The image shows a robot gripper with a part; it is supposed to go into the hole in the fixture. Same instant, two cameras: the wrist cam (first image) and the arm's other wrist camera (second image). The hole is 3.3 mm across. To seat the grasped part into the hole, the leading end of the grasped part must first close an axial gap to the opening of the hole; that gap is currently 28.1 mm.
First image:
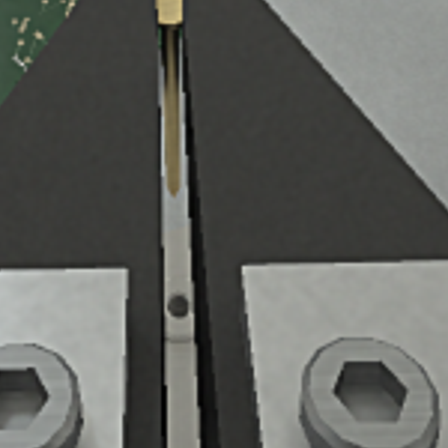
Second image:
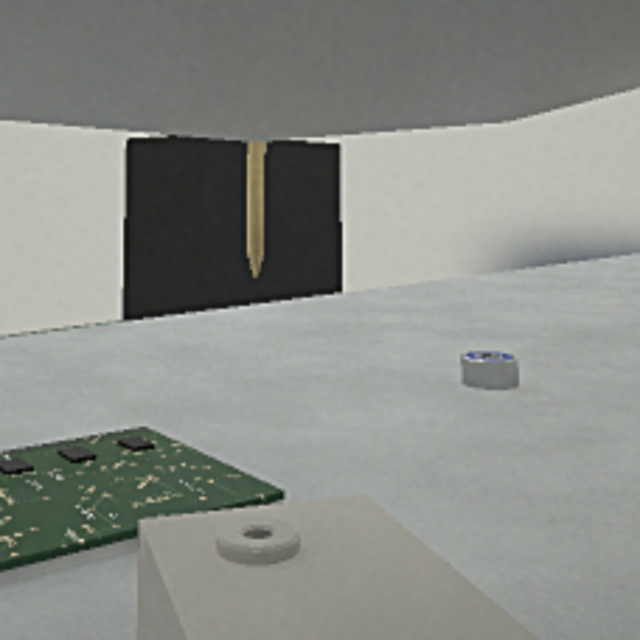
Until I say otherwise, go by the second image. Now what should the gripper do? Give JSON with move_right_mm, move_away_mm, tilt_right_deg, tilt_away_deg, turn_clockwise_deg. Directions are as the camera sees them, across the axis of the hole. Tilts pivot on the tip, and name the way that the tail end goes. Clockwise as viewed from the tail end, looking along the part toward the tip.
{"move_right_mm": 0.4, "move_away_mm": -0.1, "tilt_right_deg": 0, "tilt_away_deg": 0, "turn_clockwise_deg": 0}

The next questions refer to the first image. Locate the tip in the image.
(173, 197)

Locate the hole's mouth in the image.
(178, 305)

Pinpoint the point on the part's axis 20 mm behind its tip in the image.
(171, 97)

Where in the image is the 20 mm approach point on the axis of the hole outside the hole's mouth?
(177, 231)

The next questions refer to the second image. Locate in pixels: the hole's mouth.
(258, 531)

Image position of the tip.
(255, 277)

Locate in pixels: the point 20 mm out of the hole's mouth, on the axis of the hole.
(259, 349)

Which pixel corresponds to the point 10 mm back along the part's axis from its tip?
(255, 190)

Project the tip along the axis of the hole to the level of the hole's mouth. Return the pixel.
(254, 531)

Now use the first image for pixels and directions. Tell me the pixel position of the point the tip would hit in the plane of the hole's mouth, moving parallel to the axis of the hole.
(175, 305)
